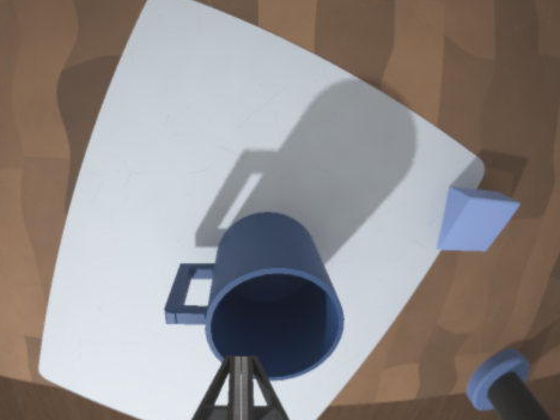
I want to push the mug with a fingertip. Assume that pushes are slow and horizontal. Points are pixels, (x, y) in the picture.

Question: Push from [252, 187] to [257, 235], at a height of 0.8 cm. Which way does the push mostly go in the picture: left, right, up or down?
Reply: down

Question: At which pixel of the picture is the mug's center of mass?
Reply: [261, 284]

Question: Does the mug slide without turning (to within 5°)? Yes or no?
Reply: Yes
